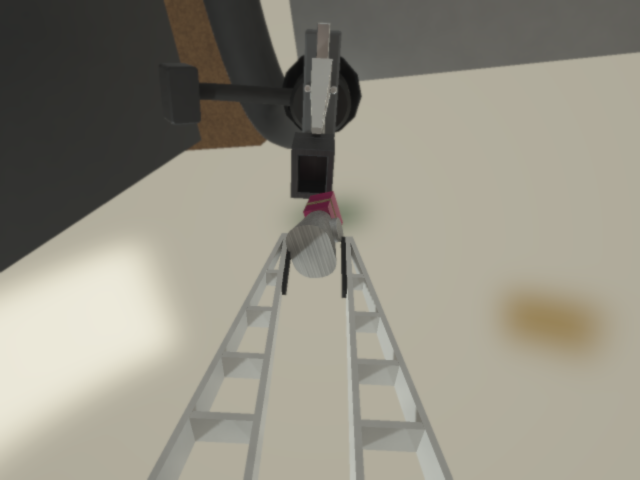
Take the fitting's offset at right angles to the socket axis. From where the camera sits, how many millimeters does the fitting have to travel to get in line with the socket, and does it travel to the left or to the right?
8 mm, to the left
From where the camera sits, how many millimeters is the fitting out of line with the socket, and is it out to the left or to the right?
8 mm, to the right
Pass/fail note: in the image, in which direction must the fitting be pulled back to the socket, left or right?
Left
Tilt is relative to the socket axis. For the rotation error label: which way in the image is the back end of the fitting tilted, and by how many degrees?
Left, 9°
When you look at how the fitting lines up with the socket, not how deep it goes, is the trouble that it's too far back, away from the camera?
Yes
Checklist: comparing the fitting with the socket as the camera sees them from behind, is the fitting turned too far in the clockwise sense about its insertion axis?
No
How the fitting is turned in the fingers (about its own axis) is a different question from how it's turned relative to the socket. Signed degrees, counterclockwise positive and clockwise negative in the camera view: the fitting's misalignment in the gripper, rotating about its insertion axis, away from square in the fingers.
19°
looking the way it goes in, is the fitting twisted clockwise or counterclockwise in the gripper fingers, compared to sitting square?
counterclockwise
